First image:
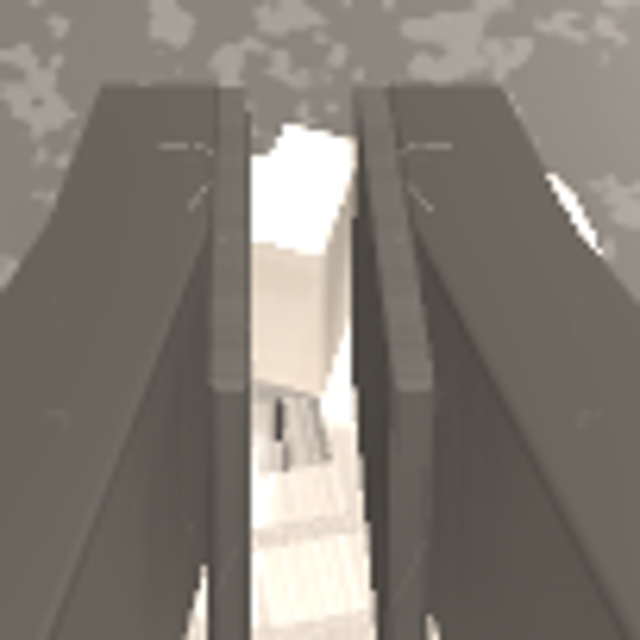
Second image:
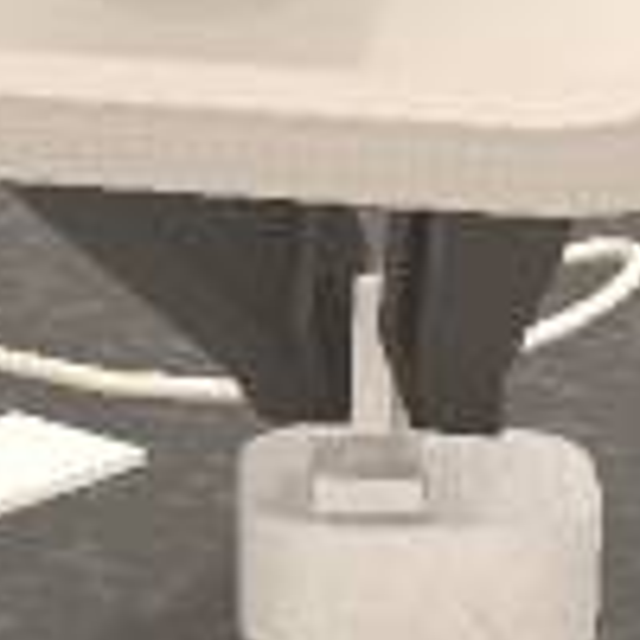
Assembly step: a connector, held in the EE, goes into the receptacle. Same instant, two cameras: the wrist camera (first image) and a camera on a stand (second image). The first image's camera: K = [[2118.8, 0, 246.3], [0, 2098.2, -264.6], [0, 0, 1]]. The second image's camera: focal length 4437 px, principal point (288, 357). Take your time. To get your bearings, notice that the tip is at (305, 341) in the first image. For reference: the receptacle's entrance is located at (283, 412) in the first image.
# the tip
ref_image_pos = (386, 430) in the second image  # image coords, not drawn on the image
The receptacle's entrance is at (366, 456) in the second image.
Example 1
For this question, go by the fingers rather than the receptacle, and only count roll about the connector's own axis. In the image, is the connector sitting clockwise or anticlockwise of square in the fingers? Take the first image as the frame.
clockwise

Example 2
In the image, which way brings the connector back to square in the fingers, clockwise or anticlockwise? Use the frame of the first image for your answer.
anticlockwise

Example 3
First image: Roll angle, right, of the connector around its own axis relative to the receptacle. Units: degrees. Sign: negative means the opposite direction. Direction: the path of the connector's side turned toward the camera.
-29

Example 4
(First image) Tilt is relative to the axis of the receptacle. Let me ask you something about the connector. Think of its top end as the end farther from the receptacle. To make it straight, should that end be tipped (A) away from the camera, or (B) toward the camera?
B

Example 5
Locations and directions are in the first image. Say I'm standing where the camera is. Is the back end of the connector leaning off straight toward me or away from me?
Away

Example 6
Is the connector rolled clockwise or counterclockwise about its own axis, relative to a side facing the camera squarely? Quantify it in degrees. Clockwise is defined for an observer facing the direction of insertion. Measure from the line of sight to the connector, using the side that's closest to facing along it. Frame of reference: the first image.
18° clockwise

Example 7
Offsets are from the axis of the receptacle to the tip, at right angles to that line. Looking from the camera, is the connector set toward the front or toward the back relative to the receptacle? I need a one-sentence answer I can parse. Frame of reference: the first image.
It is set toward the back.

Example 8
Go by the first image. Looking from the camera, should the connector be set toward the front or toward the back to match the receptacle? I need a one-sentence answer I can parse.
It should be set toward the front.

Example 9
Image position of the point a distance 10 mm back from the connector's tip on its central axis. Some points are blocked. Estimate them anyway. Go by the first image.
(304, 264)

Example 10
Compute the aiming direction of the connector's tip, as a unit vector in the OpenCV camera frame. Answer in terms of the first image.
[0.03, 0.77, 0.64]

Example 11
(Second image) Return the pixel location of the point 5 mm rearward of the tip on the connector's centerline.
(387, 391)

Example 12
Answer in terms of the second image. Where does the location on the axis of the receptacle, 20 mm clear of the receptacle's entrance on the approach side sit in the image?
(371, 301)

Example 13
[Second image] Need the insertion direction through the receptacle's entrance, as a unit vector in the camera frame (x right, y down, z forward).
[-0.02, 0.95, 0.30]

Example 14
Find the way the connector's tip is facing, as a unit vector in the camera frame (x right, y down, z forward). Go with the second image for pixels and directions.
[-0.02, 0.98, 0.18]

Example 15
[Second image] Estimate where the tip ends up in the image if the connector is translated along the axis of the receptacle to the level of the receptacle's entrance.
(386, 445)

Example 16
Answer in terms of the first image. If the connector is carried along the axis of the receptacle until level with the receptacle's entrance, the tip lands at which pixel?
(305, 353)

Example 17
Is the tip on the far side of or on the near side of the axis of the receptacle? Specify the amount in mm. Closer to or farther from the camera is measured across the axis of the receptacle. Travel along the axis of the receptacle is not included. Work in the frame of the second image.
4.7 mm to the far side

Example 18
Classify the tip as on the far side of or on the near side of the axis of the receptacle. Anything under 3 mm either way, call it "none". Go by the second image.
Far side
